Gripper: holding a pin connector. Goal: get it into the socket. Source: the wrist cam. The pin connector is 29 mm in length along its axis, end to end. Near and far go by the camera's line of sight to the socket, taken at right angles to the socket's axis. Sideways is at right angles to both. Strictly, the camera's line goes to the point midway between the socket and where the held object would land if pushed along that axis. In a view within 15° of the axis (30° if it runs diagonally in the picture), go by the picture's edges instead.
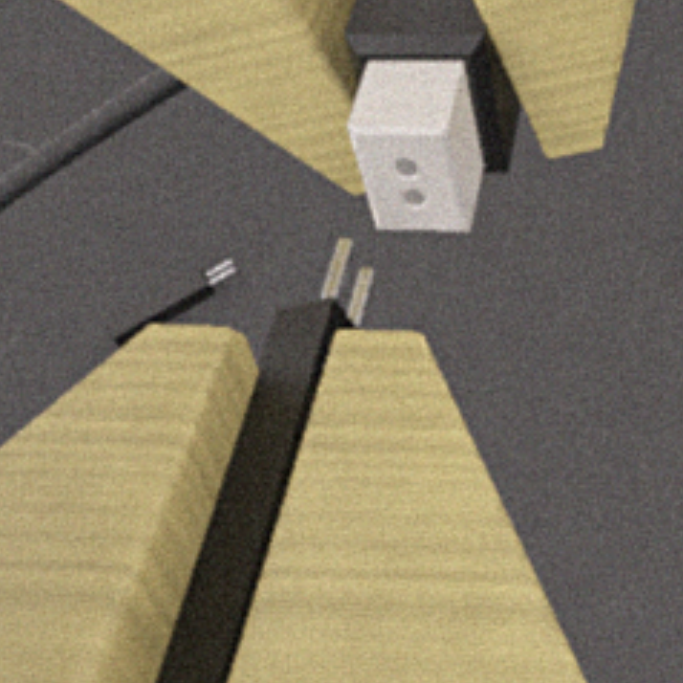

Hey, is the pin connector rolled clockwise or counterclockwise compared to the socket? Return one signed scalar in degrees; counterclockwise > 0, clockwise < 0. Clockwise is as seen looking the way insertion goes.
17
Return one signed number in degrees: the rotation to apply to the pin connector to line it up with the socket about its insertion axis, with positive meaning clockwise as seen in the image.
17
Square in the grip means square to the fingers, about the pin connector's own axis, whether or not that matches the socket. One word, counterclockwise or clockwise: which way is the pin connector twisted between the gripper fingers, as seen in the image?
counterclockwise
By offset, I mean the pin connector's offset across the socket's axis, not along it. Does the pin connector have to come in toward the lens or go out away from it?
out
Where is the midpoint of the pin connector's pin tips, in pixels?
(357, 259)
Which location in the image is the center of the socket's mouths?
(410, 184)
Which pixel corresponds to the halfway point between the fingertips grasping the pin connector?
(316, 400)
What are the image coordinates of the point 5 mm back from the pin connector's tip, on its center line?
(339, 320)
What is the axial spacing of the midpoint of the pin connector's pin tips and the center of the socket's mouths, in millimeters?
9
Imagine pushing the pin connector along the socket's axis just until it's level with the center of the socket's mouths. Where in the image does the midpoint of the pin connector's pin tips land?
(384, 165)
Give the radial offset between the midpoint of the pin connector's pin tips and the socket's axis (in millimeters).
2
